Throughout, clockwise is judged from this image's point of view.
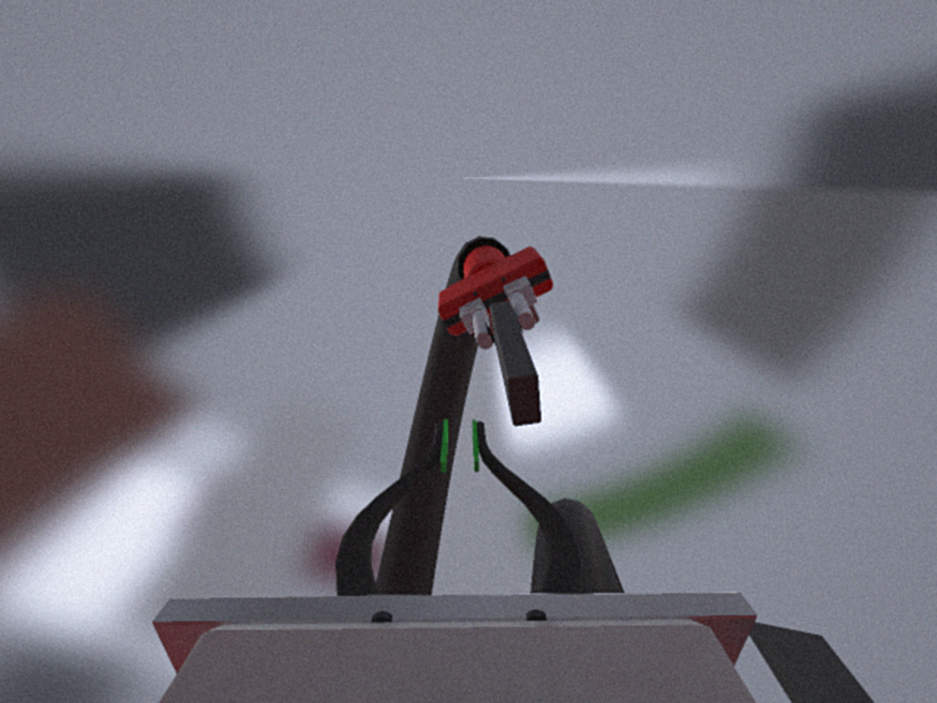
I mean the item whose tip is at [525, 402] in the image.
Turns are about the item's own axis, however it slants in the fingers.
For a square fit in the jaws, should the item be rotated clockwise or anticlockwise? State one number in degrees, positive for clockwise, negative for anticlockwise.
-18
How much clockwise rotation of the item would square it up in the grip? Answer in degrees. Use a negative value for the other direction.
-18
